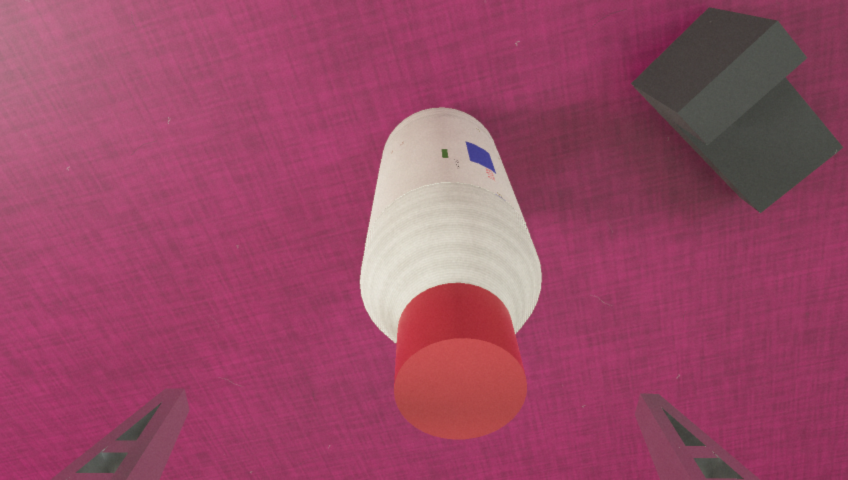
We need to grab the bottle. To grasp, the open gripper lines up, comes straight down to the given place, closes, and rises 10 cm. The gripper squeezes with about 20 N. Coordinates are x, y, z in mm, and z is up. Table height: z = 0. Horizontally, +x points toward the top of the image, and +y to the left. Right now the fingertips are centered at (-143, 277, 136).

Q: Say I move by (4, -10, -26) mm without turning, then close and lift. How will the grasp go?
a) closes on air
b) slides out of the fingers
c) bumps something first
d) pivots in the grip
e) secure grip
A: e

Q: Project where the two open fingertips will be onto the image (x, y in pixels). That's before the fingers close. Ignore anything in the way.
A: (262, 312) and (644, 317)
